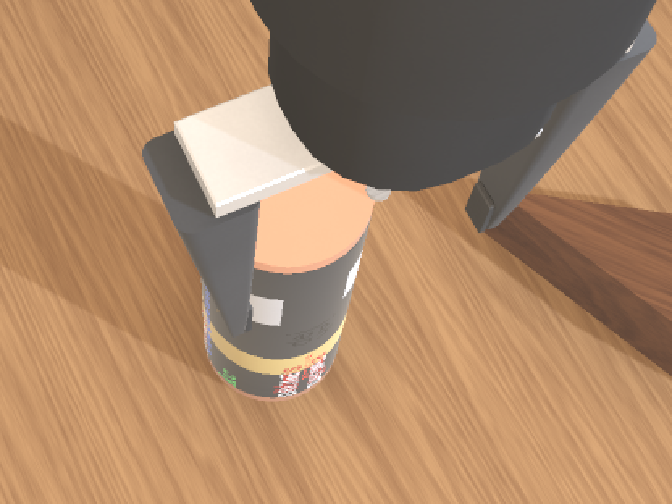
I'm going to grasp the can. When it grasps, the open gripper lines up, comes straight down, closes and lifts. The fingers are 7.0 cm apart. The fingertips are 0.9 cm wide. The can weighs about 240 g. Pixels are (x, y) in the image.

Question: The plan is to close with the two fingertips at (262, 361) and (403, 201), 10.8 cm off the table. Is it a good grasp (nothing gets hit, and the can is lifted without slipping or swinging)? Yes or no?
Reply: No
